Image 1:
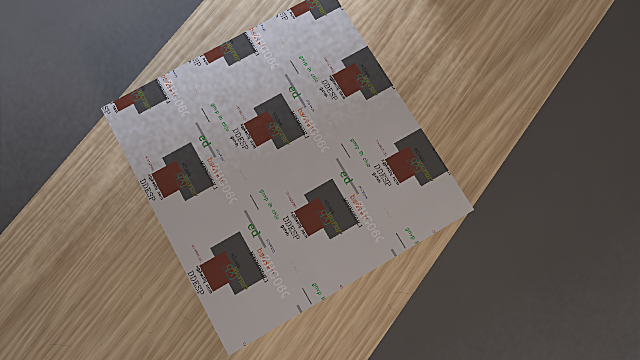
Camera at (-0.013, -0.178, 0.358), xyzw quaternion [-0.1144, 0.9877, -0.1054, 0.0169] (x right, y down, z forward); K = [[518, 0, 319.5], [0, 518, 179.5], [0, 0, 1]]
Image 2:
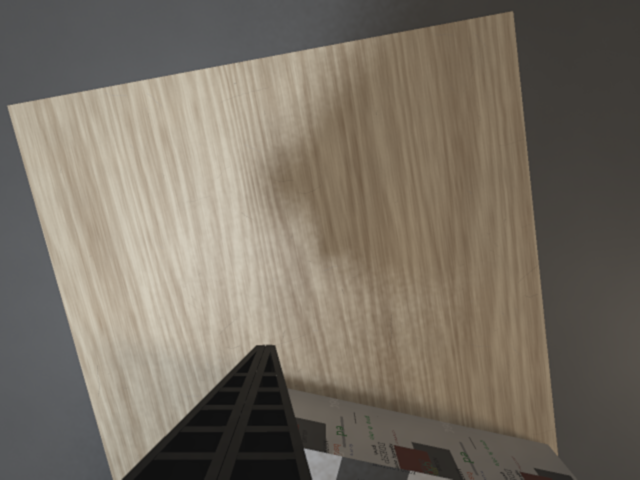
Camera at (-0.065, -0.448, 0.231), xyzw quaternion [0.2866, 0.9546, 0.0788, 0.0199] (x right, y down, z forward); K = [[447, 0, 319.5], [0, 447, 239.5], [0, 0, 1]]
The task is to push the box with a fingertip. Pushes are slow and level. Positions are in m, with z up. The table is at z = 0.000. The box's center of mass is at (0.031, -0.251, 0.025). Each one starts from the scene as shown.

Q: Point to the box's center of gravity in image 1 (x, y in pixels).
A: (285, 167)

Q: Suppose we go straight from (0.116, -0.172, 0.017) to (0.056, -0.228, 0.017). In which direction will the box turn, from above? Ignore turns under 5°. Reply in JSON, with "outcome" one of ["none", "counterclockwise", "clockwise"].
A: {"outcome": "none"}

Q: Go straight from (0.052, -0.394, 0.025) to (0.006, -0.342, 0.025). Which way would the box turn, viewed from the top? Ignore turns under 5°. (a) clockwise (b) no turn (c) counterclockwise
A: a

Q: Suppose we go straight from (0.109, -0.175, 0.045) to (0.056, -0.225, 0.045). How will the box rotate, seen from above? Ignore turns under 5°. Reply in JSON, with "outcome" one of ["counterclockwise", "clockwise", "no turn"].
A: {"outcome": "no turn"}

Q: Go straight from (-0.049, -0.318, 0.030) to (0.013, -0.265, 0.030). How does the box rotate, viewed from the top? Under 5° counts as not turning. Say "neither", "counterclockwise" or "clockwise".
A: neither

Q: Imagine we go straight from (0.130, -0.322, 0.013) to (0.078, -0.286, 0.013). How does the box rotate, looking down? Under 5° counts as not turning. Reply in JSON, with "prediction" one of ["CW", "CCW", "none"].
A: {"prediction": "none"}

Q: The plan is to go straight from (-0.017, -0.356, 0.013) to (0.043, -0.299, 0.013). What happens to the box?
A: It slides, and turns counterclockwise by about 20° (seen from above).

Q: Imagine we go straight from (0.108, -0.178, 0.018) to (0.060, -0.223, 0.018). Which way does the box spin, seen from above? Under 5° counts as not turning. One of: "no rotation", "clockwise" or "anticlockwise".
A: no rotation

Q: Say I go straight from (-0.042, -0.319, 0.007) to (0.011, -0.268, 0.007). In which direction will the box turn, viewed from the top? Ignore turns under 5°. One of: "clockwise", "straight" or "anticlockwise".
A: straight
